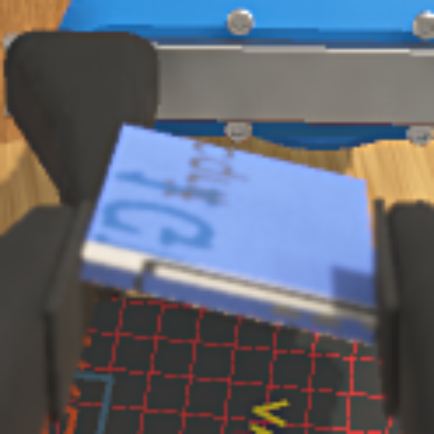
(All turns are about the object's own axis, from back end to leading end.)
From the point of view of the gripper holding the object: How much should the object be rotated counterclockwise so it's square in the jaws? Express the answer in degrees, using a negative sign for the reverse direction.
14
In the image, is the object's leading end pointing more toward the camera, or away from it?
away
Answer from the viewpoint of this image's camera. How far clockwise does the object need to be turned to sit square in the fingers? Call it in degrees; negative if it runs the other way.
-14
